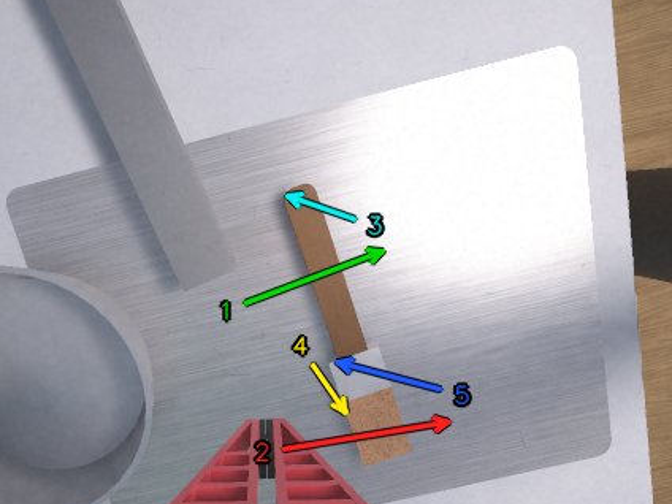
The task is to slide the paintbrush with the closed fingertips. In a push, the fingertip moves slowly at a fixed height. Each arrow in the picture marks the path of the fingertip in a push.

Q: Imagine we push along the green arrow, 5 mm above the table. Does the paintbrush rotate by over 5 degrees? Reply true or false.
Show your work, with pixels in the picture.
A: The push goes from (245, 302) to (382, 251).
In the picture, it goes mostly right.
The center of mass is at (349, 344).
The push's line passes above the center of mass.
Pushing right, above the center of mass, turns it clockwise.
Answer: true
